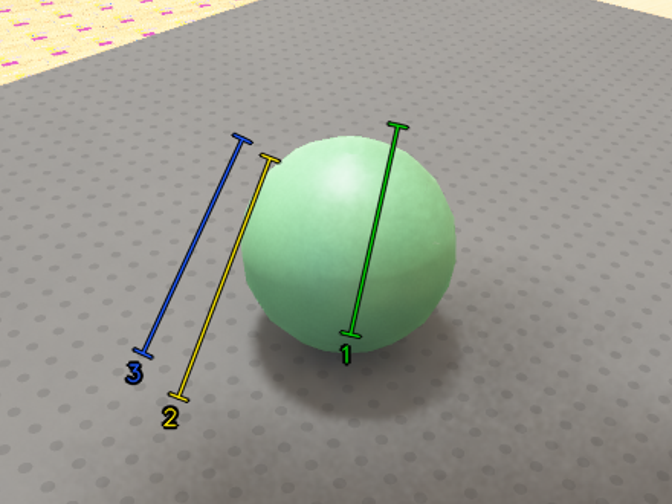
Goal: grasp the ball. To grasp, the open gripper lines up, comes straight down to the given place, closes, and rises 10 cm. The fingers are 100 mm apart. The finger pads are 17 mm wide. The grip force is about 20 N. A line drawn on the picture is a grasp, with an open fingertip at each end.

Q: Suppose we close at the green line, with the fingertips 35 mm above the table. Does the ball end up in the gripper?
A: Yes
